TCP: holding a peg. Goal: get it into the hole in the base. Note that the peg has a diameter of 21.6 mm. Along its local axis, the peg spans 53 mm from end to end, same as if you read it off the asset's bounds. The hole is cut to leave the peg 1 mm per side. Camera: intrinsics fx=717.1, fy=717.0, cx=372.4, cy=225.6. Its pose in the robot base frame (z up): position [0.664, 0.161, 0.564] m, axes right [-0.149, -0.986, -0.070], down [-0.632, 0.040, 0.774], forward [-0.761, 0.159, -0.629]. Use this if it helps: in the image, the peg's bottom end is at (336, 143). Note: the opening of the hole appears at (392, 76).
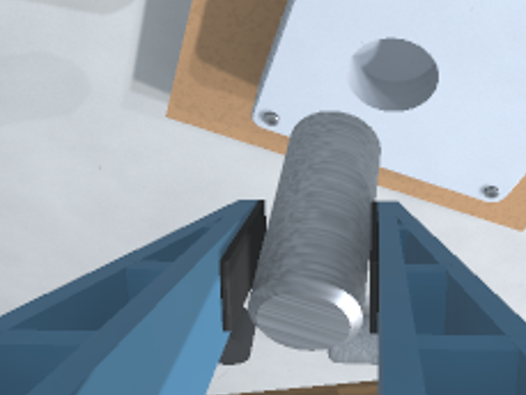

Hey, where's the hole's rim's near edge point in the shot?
(398, 38)
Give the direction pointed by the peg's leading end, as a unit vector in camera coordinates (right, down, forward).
[0.08, -0.71, 0.70]
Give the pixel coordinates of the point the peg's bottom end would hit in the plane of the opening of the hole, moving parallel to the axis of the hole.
(345, 78)
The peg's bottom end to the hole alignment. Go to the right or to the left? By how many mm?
Right, 11.9 mm
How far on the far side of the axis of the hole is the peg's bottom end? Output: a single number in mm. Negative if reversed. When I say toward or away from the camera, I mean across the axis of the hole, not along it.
2.4
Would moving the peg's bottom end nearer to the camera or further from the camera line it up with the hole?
Nearer
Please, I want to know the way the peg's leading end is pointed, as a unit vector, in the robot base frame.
[-0.09, 0.01, -1.00]
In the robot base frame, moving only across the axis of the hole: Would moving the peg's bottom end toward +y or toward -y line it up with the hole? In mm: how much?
-y, 12.1 mm
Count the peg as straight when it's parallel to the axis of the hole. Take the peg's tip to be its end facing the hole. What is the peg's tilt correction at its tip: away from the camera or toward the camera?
The tip needs 5.1° toward the camera.
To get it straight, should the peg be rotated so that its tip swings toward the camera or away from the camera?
Toward the camera
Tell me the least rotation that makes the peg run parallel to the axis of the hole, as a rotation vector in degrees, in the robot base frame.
[0, -5, 0]
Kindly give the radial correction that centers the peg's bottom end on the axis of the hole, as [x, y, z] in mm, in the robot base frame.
[-0.6, -12.1, 0.0]
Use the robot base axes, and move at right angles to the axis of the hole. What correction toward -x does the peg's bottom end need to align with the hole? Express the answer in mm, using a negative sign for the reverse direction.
0.6
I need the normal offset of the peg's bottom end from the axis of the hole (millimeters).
12.1 mm
